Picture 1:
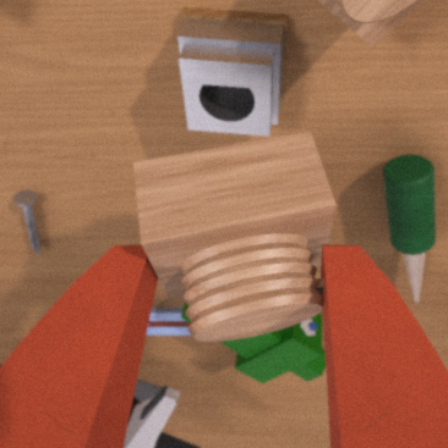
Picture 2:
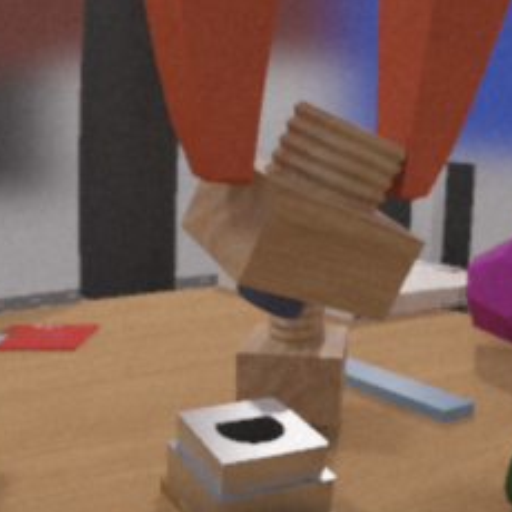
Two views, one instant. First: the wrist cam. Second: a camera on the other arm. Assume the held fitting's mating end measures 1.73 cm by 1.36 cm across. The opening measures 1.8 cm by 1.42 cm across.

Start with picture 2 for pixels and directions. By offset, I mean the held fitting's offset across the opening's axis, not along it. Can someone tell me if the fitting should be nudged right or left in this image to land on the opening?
It should be nudged left.

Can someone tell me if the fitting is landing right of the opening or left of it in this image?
It's landing right of it.

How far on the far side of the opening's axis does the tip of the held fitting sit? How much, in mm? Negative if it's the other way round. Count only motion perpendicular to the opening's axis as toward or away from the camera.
5

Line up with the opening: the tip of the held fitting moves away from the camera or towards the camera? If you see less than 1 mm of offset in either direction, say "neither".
towards

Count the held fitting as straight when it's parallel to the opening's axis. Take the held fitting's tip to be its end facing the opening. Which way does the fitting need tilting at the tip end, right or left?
Right

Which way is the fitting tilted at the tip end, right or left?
Left

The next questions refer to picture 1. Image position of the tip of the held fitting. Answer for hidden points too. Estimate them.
(224,160)

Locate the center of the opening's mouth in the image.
(227,99)

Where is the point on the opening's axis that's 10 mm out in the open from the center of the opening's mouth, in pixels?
(222,119)

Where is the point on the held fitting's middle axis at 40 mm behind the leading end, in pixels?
(253,295)

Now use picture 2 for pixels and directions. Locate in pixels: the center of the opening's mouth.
(250,427)

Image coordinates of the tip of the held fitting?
(268,302)

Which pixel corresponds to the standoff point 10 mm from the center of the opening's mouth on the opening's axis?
(253,390)

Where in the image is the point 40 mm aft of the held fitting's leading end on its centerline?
(342,150)

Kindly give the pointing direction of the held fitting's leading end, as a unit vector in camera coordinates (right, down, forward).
[-0.42, 0.82, 0.39]

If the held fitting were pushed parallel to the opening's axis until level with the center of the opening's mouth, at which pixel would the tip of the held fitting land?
(259,419)

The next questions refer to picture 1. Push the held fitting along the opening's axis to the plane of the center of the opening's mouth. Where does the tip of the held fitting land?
(239,92)
